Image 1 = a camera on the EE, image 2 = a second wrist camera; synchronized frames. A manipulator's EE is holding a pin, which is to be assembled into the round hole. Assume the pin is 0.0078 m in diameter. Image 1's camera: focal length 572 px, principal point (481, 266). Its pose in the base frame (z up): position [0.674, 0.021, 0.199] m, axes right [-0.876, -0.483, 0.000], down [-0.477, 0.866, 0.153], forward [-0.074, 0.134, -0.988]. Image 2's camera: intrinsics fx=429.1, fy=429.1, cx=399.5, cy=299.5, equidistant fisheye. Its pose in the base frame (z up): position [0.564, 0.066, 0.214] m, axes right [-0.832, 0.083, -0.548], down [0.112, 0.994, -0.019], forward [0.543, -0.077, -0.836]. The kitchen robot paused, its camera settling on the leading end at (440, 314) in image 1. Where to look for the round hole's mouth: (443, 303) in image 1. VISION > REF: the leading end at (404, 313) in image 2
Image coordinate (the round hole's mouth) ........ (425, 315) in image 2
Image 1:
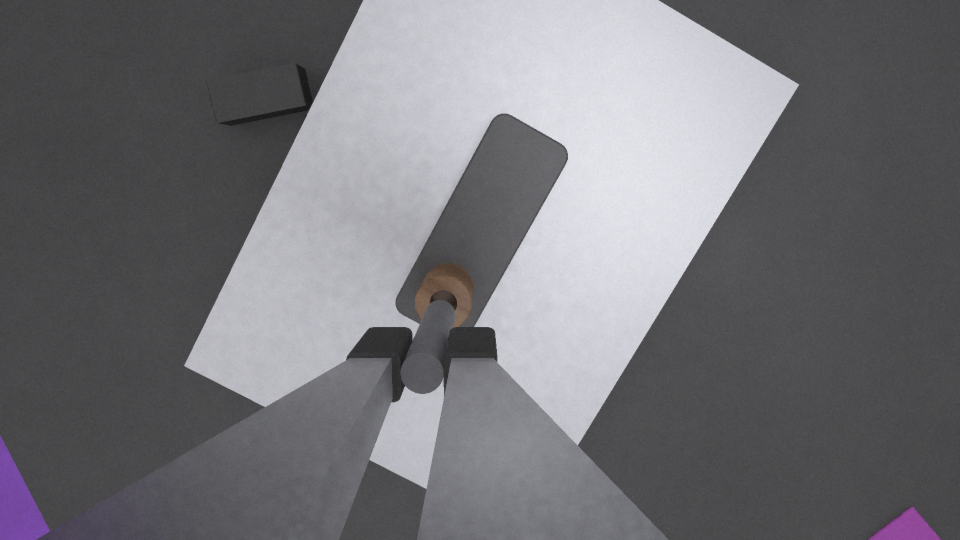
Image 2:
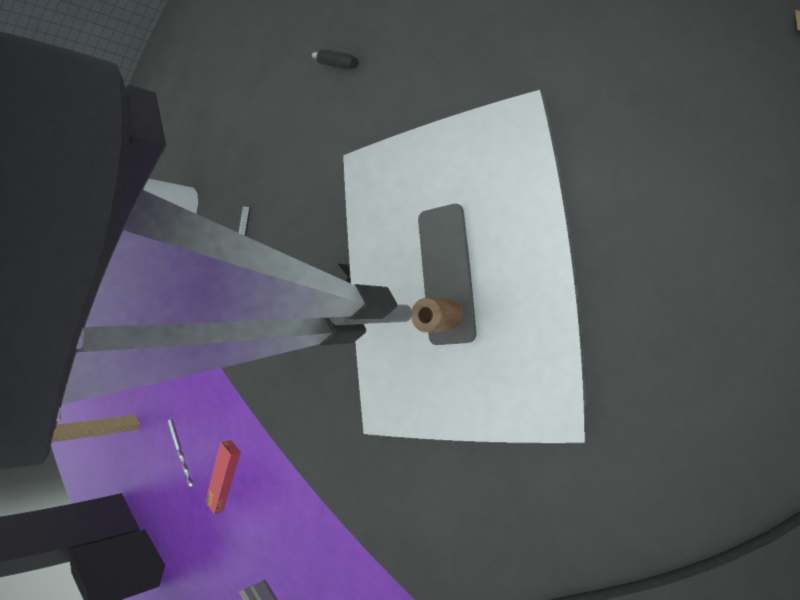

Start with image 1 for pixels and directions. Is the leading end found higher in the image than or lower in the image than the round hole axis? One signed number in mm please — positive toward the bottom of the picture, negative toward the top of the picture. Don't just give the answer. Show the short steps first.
Leading end at (440, 314), round hole at (443, 303)
Gap along the axis ≈ 17.9 mm
Pushed straight in, it lands at (444, 300)
Its miss has a component of 3.5 px toward the top of the picture
Scale that way ≈ 3.38 px/mm
Offset = 3.5 / 3.38 = 1.0 mm
=> -1.0
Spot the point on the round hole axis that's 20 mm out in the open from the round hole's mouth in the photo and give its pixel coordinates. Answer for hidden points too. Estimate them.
(438, 320)
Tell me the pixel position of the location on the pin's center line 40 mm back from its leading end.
(424, 364)
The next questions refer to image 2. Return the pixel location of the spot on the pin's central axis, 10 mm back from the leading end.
(391, 313)
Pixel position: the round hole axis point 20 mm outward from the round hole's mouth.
(402, 315)
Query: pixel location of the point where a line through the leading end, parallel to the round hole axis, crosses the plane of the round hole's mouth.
(424, 312)
